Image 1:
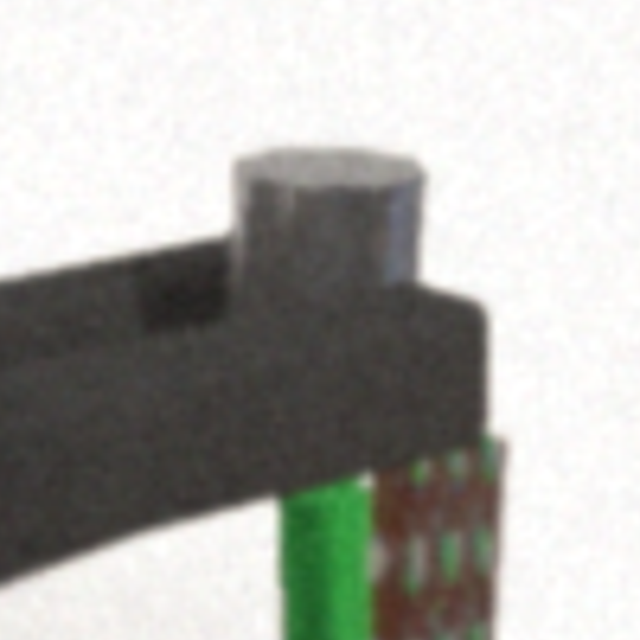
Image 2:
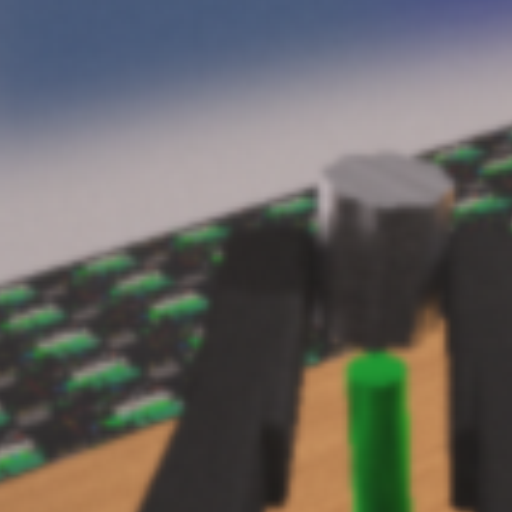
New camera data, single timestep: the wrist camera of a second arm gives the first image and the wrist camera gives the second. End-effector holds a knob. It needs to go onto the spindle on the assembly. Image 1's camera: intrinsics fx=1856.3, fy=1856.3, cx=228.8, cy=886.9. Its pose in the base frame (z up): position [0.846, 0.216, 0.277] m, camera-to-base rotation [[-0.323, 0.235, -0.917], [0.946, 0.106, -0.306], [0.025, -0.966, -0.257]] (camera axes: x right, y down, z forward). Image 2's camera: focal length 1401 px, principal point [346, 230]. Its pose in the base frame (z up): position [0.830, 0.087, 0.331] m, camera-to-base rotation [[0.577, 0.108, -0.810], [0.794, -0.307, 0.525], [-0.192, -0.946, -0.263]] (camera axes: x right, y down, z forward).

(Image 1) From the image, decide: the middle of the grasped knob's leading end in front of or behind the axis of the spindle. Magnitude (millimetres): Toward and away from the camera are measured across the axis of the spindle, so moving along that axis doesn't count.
0 mm

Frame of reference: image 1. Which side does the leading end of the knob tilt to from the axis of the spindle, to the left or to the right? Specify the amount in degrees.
Left, 4 degrees

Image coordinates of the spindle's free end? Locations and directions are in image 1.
[320, 489]

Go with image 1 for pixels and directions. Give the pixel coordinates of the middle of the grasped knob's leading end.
[319, 408]

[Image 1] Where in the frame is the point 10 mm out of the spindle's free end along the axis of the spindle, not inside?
[317, 365]

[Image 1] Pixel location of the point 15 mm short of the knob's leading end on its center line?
[327, 215]

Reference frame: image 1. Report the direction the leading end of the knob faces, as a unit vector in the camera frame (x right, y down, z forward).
[-0.02, 0.83, 0.55]

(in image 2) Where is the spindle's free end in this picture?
[376, 369]

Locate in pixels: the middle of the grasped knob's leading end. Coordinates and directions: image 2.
[374, 321]

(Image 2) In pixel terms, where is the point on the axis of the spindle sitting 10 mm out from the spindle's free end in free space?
[373, 296]

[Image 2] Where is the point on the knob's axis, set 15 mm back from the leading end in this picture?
[385, 208]

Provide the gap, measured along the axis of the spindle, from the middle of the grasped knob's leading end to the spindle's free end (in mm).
7 mm

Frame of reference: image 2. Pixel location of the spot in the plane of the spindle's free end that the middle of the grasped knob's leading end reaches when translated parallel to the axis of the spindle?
[376, 368]

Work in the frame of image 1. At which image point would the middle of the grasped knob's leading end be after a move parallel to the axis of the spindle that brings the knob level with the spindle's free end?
[320, 489]
